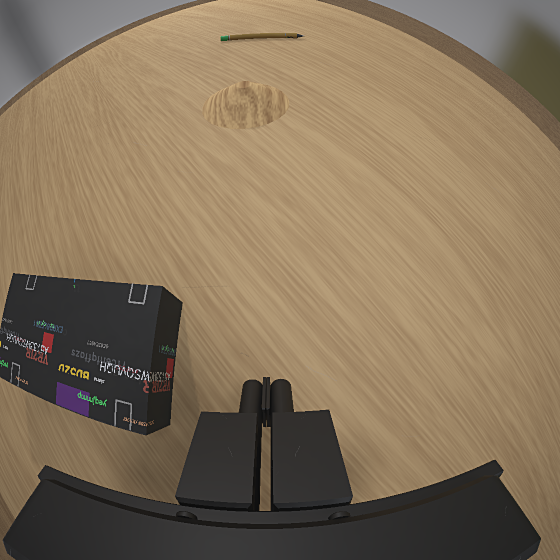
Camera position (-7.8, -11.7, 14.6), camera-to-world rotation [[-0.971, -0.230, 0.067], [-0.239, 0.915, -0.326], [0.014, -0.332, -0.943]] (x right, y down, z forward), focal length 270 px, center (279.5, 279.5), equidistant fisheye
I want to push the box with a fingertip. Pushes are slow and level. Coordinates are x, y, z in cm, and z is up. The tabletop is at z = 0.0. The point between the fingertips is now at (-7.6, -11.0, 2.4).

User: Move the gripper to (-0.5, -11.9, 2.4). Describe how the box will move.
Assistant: It slides, and turns counterclockwise by about 10° (seen from above).
